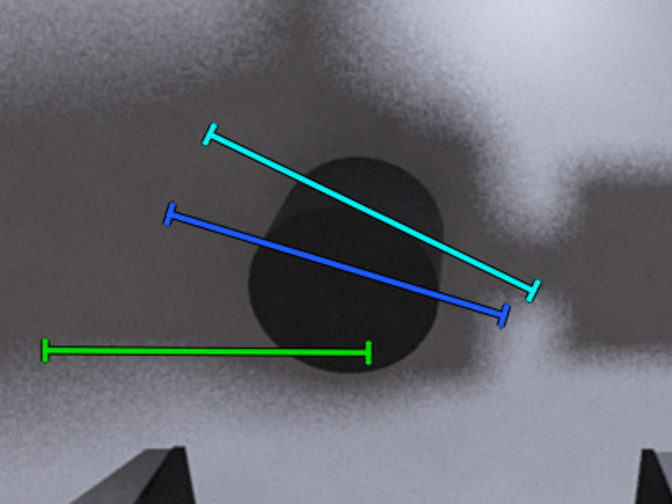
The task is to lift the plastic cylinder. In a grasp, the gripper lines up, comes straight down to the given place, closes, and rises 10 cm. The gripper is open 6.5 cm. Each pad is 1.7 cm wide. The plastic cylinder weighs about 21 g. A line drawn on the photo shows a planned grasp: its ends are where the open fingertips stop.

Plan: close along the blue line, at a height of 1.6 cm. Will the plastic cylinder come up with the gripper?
Yes.
